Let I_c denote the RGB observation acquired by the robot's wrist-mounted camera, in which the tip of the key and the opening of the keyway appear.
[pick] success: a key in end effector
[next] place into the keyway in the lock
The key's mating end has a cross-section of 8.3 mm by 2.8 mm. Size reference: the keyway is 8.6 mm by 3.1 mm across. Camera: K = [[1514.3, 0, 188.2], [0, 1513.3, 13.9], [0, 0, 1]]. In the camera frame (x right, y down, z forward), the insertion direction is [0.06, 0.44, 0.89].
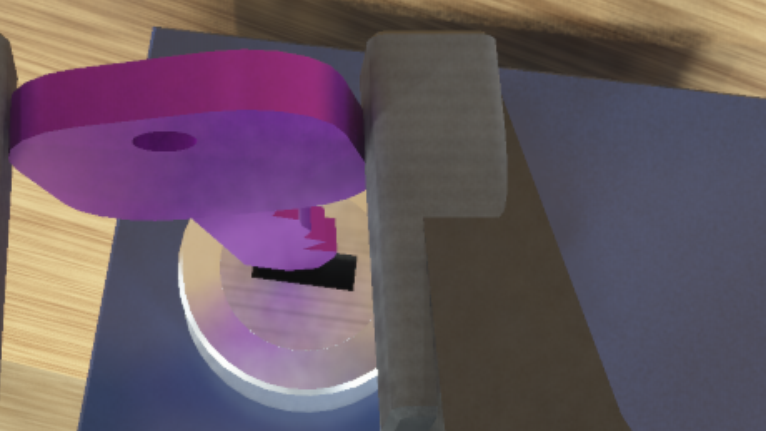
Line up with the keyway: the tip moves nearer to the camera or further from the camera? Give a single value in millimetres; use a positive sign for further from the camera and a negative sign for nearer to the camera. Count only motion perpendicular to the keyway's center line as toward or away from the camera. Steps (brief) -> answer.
Tip at (302, 252), keyway at (304, 266)
Gap along the axis ≈ 2.0 mm
Pushed straight in, it lands at (302, 260)
Its miss has a component of 6.5 px further from the camera
Scale that way ≈ 11.5 px/mm
Offset = 6.5 / 11.5 = 0.6 mm
Answer: -0.6
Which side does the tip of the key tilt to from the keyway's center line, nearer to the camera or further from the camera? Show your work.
Tip at (302, 252)
30 mm back along its center line: (197, 145)
If it were straight, that would be at (304, 114)
The difference has a component of 28.7 px nearer to the camera
At about 14.19 px/mm, that's 28.7 / 14.19 = 2.0 mm
Its back end leans asin(2.0 / 30) = 4° that way, so its tip points further from the camera
Answer: further
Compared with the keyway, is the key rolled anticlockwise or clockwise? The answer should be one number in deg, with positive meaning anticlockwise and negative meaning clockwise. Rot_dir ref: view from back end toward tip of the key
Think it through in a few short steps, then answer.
Across its tip, its midline runs from (287, 254) to (316, 251)
Matched to the keyway, that would run from (287, 251) to (316, 253)
So it's rolled about 9° anticlockwise
Answer: 9
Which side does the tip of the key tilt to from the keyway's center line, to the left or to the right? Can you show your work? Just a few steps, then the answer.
Tip at (302, 252)
30 mm back along its center line: (197, 145)
If it were straight, that would be at (304, 114)
The difference has a component of 106.6 px to the left
At about 15.26 px/mm, that's 106.6 / 15.26 = 7.0 mm
Its back end leans asin(7.0 / 30) = 13° that way, so its tip points to the right
Answer: right
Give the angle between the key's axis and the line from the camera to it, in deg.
19 degrees
